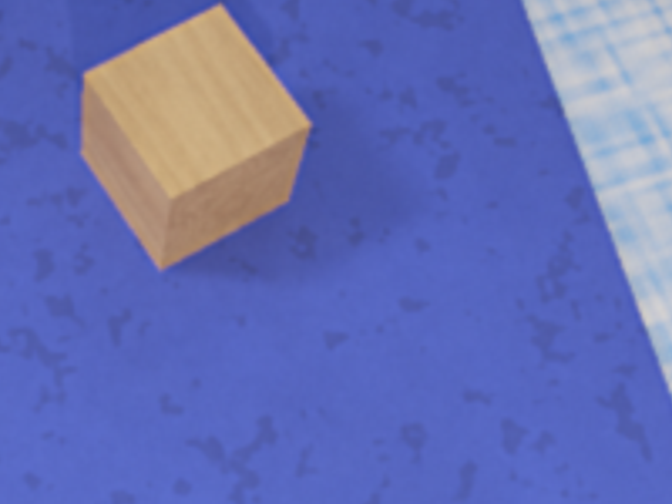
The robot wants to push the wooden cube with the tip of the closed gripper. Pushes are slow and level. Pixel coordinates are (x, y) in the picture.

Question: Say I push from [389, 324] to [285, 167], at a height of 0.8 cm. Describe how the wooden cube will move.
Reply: It slides, and turns counterclockwise by about 30° (seen from above).
